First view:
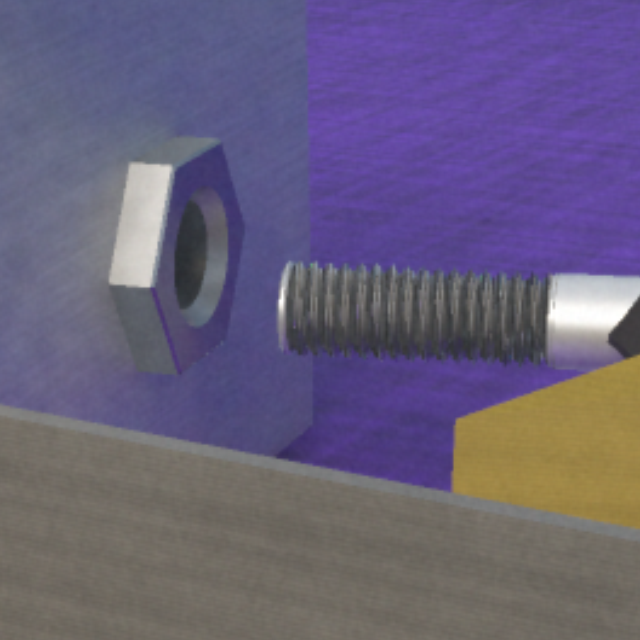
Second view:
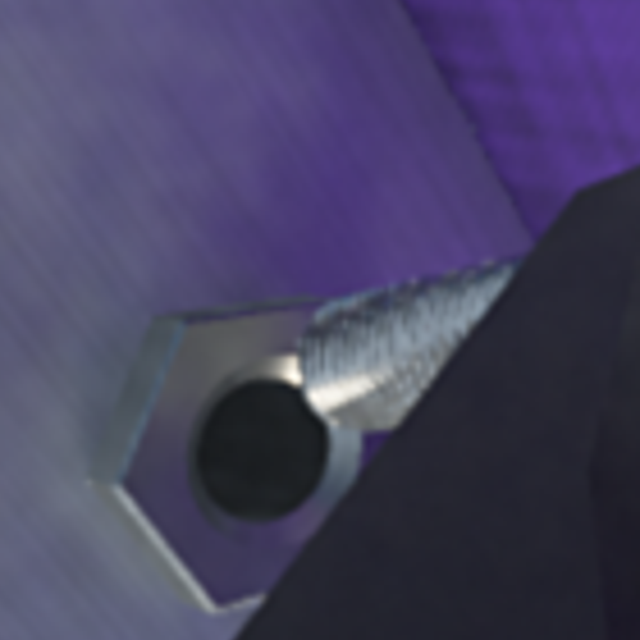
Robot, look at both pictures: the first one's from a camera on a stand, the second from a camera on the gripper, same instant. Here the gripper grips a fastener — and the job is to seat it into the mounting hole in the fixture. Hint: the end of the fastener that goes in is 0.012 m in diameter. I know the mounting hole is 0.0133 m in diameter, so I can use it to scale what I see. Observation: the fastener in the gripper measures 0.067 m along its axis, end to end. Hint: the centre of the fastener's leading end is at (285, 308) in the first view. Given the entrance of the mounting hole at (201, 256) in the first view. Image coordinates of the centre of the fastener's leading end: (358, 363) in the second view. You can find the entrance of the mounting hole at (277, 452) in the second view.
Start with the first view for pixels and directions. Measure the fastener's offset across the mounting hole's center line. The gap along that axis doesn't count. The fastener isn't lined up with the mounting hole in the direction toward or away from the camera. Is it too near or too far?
Too far
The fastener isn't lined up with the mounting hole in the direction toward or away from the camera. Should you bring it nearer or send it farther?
Nearer
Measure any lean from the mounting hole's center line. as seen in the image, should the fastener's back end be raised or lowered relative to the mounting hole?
it should be lowered.
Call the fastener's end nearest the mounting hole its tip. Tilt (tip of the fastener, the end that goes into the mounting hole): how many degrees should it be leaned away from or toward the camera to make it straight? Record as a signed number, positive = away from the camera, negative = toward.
9.9°
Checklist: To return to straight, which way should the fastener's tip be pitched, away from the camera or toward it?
The tip should be pitched 9.9° away from the camera.
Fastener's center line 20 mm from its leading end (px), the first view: (448, 315)
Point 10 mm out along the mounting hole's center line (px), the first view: (279, 262)
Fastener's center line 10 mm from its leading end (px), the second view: (415, 354)
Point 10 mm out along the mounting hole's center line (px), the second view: (338, 466)
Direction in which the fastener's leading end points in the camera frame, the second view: [-0.63, 0.09, 0.77]
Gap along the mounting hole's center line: 8.7 mm
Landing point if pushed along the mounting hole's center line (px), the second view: (304, 356)
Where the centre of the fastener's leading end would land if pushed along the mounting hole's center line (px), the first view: (219, 302)
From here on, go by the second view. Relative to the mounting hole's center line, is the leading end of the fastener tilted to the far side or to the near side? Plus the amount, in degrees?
7.2° to the far side
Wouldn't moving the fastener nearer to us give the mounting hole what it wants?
Yes
